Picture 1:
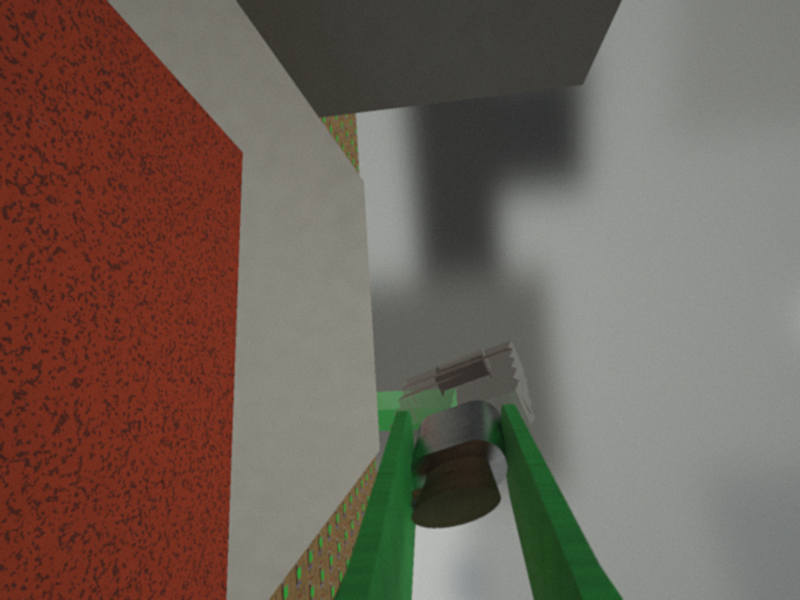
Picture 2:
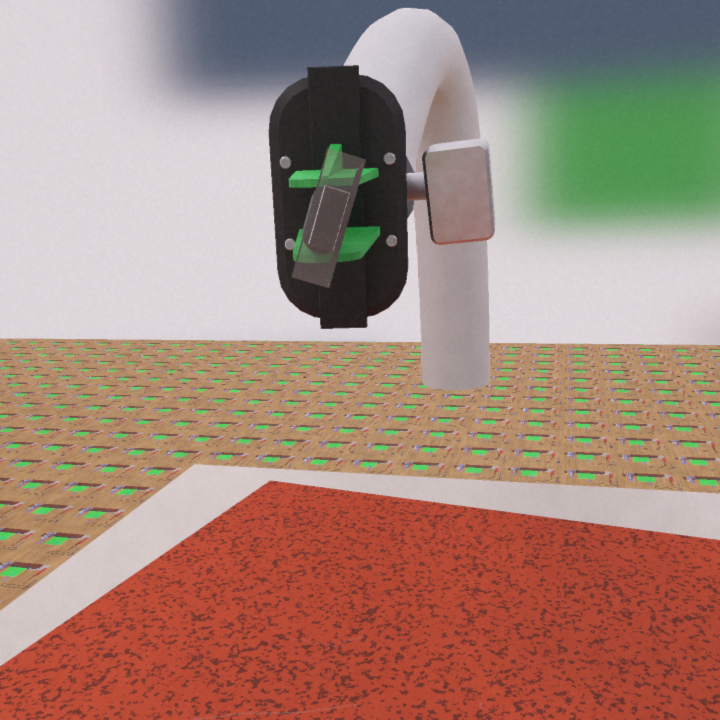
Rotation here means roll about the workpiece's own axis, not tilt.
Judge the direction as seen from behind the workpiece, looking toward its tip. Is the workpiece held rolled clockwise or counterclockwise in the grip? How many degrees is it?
counterclockwise, 19°
